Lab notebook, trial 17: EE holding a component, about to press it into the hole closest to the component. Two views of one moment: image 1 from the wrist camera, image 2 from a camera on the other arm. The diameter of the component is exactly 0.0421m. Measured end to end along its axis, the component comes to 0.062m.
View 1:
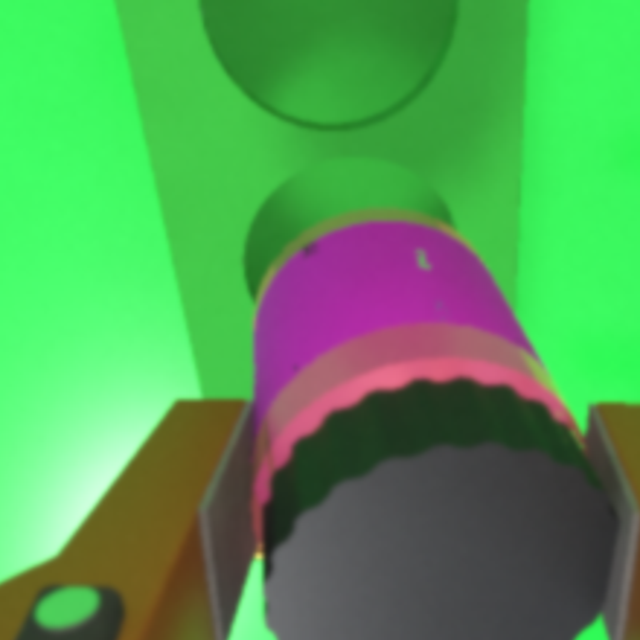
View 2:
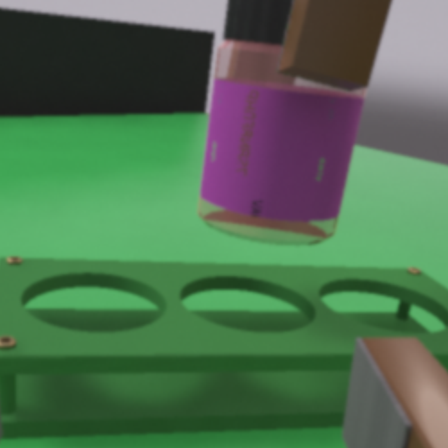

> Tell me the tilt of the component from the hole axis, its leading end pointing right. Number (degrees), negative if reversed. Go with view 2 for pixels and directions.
-0.3

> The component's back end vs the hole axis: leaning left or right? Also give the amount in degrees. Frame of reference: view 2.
0.3° right
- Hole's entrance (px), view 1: (354, 263)
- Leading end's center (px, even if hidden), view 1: (376, 318)
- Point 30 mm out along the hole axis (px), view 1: (376, 337)
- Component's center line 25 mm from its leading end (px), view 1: (398, 397)
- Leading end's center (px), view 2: (264, 226)
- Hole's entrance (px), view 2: (247, 301)
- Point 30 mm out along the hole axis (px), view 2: (261, 211)
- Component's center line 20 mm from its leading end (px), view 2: (275, 160)
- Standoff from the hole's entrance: 26 mm
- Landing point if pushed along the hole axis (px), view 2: (252, 302)
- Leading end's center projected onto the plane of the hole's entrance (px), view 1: (357, 256)
